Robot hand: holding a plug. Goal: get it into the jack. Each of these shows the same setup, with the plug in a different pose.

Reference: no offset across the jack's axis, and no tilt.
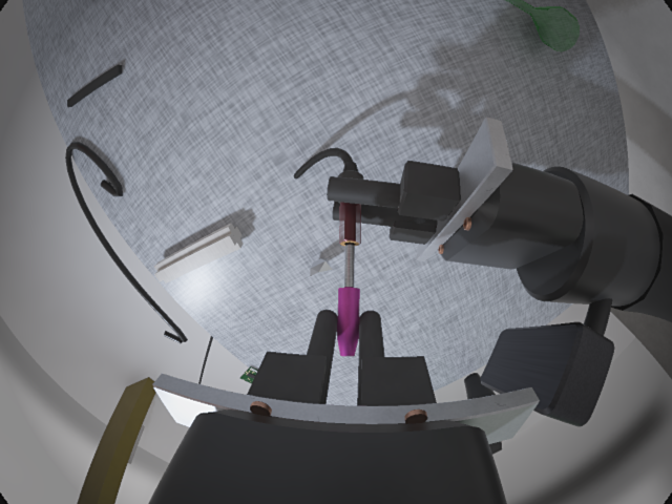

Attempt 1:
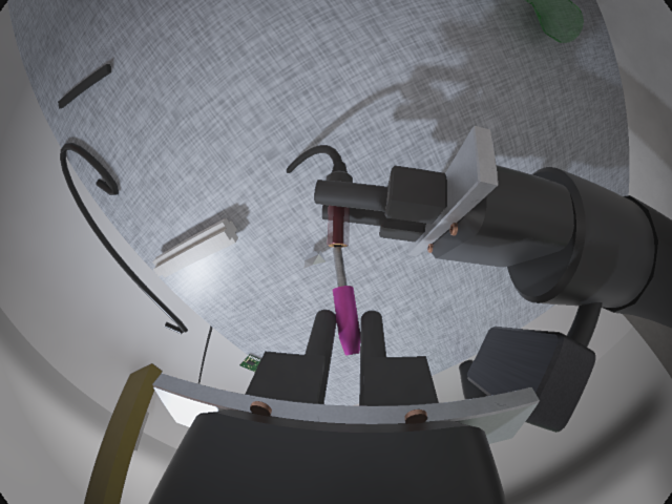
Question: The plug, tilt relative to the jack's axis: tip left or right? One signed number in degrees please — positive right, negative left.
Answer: -9

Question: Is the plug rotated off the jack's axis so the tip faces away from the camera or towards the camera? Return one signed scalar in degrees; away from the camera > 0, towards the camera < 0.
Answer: +11

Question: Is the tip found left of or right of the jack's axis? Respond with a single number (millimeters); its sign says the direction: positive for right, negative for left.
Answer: -0.5

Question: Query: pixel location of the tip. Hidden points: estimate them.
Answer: (336, 247)

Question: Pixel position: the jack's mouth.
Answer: (337, 245)

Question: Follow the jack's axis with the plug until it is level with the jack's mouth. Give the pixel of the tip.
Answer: (336, 246)

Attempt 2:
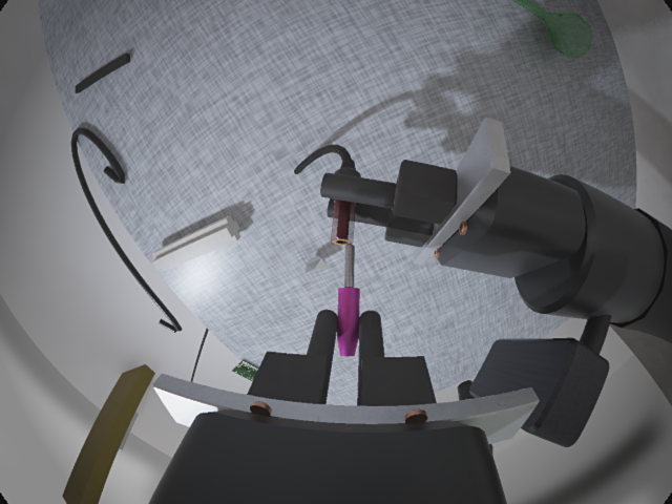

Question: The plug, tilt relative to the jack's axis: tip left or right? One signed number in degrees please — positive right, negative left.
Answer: -3

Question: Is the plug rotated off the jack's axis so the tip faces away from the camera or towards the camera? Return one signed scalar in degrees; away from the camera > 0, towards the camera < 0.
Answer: 0

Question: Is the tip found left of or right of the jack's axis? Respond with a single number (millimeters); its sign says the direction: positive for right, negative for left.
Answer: +3.4

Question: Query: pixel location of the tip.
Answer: (349, 244)

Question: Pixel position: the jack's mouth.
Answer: (341, 242)

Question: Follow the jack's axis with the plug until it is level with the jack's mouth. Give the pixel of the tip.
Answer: (349, 244)

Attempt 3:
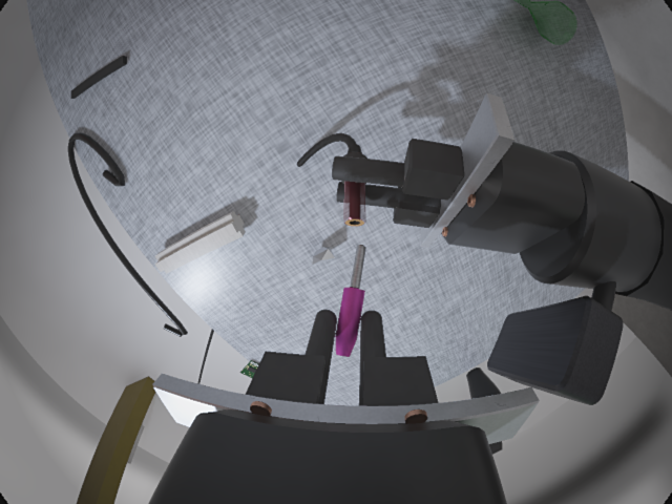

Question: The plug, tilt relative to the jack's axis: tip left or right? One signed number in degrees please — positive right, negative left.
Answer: +8

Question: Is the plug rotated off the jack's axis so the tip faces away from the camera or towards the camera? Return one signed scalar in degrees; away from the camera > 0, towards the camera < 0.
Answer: -1

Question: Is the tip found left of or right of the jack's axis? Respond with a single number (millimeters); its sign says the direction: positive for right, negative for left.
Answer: +2.9

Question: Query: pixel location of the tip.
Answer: (361, 245)

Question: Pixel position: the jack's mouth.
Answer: (354, 222)

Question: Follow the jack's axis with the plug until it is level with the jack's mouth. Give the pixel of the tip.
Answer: (361, 224)

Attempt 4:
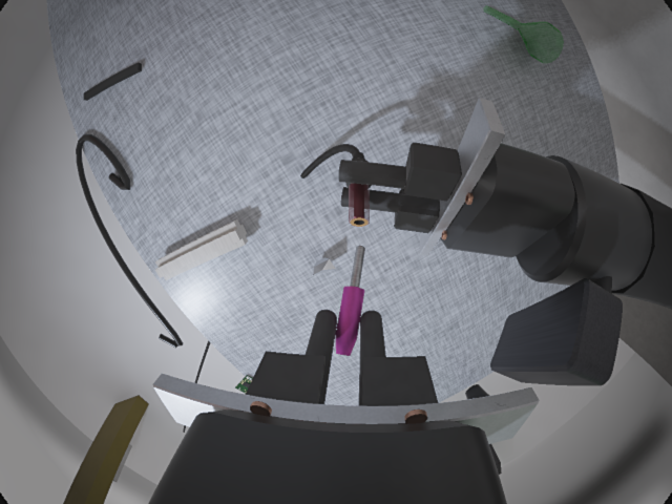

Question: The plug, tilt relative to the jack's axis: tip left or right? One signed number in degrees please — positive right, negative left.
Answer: +8

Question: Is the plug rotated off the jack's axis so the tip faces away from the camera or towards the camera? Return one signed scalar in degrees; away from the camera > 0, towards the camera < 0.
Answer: -2

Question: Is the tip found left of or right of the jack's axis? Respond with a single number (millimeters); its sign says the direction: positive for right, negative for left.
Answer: +0.7

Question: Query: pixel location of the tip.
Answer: (360, 246)

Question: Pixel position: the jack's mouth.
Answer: (359, 222)

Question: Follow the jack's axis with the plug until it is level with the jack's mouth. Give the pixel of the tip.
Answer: (360, 224)

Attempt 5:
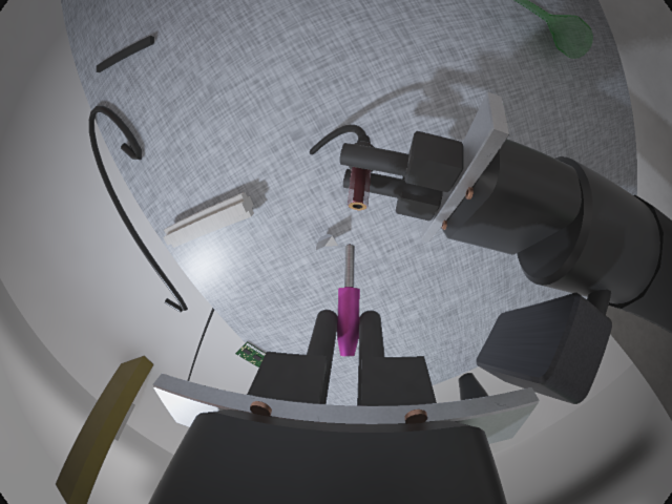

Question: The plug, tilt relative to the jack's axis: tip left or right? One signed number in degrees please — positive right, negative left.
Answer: -5

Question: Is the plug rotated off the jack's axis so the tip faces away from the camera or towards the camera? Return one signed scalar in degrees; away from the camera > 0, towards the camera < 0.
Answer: 0

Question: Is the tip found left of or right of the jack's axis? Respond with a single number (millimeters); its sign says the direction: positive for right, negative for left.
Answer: -1.4

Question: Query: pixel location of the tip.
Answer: (349, 244)

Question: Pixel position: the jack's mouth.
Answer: (357, 206)

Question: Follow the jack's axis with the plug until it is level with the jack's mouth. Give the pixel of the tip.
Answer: (354, 206)

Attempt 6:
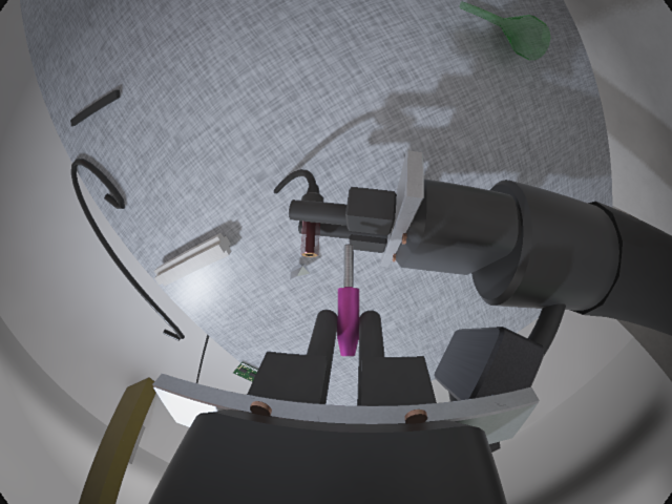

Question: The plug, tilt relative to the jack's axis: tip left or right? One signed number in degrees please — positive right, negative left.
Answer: -1

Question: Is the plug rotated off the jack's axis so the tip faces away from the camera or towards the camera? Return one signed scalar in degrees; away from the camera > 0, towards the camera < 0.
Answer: 0

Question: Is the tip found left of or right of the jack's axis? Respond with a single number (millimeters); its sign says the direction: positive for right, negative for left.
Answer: +17.4

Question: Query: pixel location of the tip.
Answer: (348, 244)

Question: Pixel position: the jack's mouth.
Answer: (309, 254)

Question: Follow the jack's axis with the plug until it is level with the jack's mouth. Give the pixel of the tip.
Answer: (348, 242)

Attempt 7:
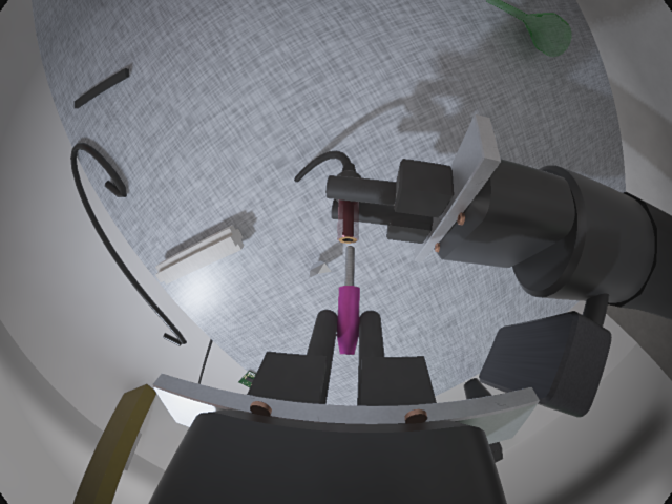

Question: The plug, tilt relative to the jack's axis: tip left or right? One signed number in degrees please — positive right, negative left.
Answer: 0

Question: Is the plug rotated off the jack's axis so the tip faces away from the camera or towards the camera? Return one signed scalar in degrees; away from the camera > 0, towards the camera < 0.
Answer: +5

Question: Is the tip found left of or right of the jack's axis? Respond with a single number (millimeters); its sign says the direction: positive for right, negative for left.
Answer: +1.1

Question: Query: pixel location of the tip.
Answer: (350, 246)

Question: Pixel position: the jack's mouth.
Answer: (347, 240)

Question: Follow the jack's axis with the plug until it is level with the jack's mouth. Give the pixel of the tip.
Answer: (350, 241)
